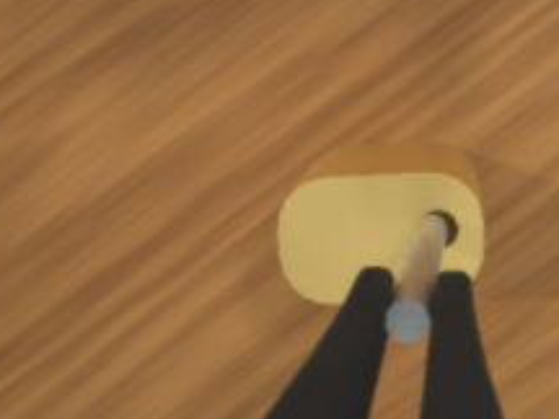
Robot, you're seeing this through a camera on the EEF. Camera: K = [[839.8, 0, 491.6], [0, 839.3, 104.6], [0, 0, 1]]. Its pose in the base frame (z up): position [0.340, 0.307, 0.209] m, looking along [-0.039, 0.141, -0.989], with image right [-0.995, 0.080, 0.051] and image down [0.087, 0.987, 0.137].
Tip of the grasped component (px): [431, 230]
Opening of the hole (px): [438, 230]
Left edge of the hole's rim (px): [418, 229]
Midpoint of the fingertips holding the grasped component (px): [414, 298]
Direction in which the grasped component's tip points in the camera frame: [0.00, -0.11, 0.99]
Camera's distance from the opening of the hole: 18.0 cm
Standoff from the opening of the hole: 2.2 mm
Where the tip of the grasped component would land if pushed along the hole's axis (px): [431, 227]
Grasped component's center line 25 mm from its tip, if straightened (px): [428, 269]
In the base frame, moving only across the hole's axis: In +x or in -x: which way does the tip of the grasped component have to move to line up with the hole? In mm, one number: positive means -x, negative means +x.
1.3
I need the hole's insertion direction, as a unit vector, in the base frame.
[0.00, 0.00, -1.00]
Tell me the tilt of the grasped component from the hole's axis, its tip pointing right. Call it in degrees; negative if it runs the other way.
3
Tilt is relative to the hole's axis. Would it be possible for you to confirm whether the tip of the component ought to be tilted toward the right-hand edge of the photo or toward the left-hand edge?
It ought to be tilted toward the left-hand edge.
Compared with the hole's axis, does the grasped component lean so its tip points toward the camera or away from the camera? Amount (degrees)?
Away, 1 degree
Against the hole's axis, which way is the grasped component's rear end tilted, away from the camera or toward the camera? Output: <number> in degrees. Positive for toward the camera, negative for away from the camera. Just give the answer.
1
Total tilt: 3 degrees
